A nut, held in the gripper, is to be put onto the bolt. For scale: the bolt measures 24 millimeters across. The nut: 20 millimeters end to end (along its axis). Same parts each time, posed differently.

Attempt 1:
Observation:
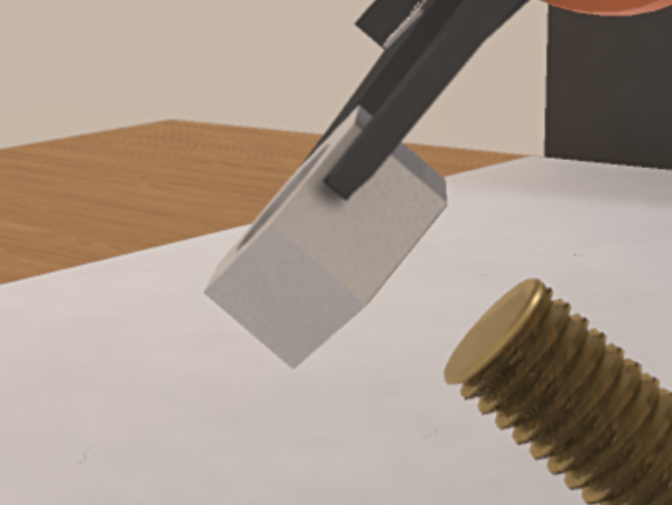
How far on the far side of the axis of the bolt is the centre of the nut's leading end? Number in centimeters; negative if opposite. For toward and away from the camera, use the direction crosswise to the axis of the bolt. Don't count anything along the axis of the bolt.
0.99

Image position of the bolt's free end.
(488, 327)

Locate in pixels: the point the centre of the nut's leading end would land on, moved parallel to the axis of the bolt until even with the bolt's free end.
(456, 346)

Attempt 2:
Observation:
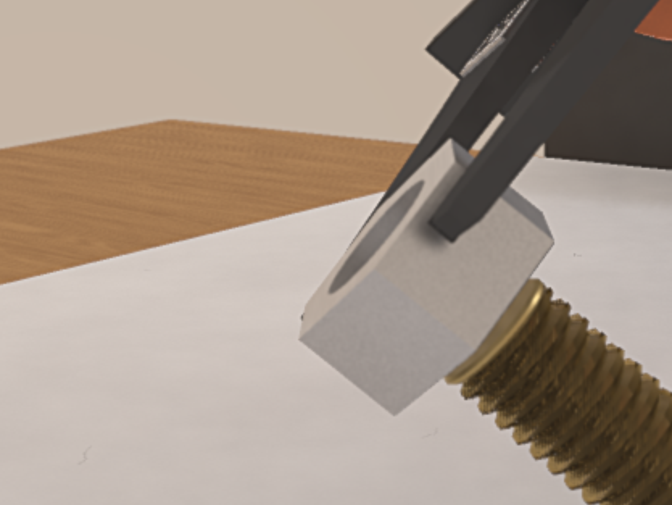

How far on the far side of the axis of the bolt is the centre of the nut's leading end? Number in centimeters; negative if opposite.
0.00

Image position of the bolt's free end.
(488, 327)

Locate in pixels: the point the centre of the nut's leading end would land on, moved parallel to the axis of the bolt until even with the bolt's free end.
(487, 328)
